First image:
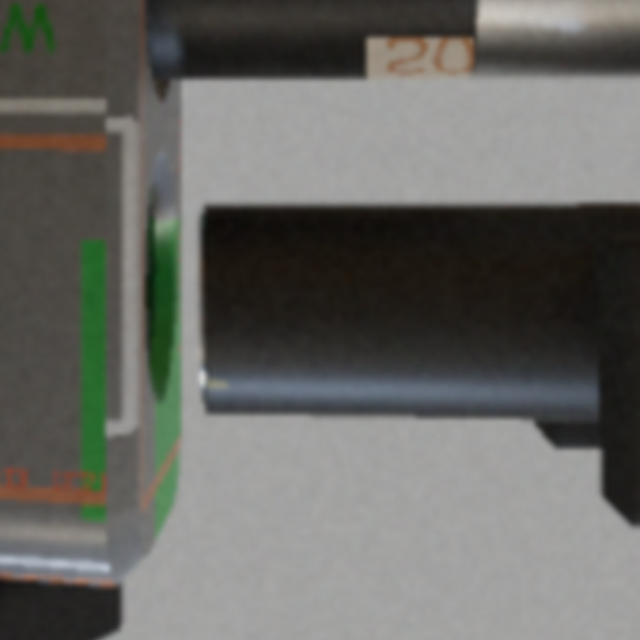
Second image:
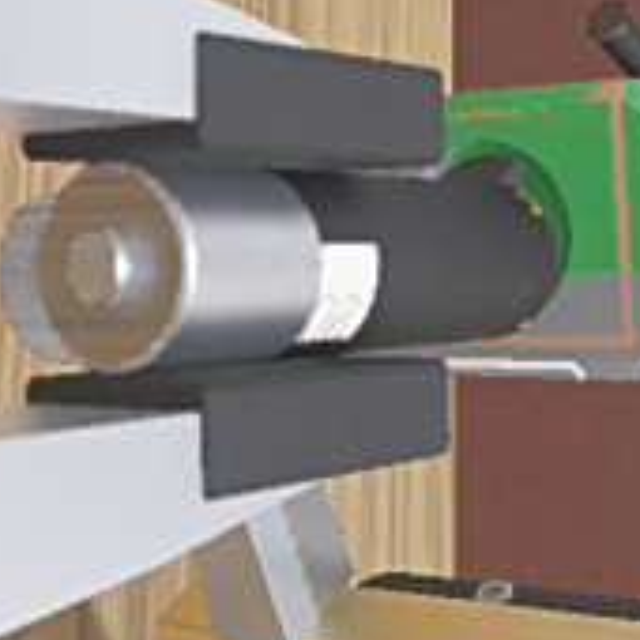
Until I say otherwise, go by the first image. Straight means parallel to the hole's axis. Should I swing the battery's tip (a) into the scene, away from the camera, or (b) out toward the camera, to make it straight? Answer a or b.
a
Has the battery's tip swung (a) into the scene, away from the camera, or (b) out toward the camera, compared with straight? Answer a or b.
b
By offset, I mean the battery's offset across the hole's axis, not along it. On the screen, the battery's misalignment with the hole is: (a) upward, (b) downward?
(b) downward
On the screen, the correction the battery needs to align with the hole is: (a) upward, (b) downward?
(a) upward
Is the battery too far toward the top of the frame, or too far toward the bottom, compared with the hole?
Too far toward the bottom
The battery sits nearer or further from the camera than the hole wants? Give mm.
Nearer, 2 mm.
